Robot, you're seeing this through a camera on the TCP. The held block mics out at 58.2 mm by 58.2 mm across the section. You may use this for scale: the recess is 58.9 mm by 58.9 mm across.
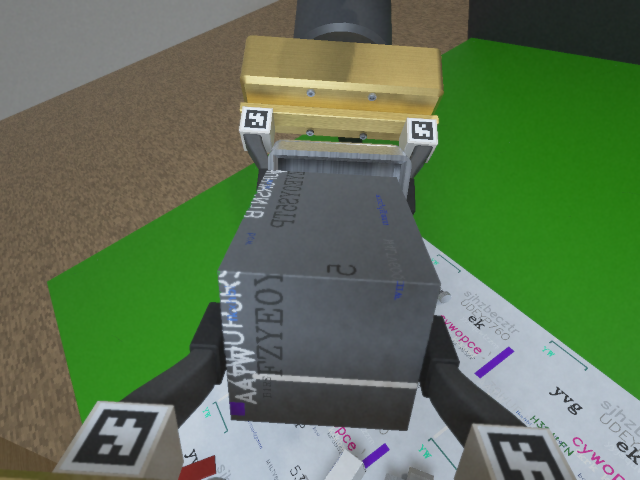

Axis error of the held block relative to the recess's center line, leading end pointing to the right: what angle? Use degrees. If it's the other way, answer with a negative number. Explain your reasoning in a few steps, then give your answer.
Leading end at (328, 231)
50 mm back along its center line: (325, 291)
If it were straight, that would be at (330, 287)
The difference has a component of 5.0 px to the left
At about 2.7 px/mm, that's 5.0 / 2.7 = 1.9 mm
Its rear end leans asin(1.9 / 50) = 2° that way, so its leading end points to the right
Final answer: 2

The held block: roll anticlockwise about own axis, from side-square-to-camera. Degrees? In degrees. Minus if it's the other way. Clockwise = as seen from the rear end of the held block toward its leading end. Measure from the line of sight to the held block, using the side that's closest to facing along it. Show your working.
Across its leading end, its midline runs from (268, 227) to (388, 234)
Square to the camera, that would run from (268, 229) to (388, 233)
So it's rolled about 1° clockwise
Final answer: -1

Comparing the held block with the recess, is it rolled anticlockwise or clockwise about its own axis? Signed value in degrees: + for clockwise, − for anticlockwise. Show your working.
Across its leading end, its midline runs from (268, 227) to (388, 234)
Matched to the recess, that would run from (268, 227) to (388, 234)
So it's rolled about 0°
Final answer: 0

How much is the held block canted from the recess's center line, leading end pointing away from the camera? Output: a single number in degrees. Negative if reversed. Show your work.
Leading end at (328, 231)
50 mm back along its center line: (325, 291)
If it were straight, that would be at (330, 287)
The difference has a component of 3.8 px further from the camera
At about 2.29 px/mm, that's 3.8 / 2.29 = 1.7 mm
Its rear end leans asin(1.7 / 50) = 2° that way, so its leading end points nearer to the camera
Final answer: -2
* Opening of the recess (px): (335, 219)
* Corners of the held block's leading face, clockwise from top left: (267, 169), (396, 176), (381, 284), (268, 278)
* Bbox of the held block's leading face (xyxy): [267, 169, 396, 284]
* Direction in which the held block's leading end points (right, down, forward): [0.03, -0.47, 0.88]
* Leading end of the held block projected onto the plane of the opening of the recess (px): (327, 222)
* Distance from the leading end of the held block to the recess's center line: 4.5 mm
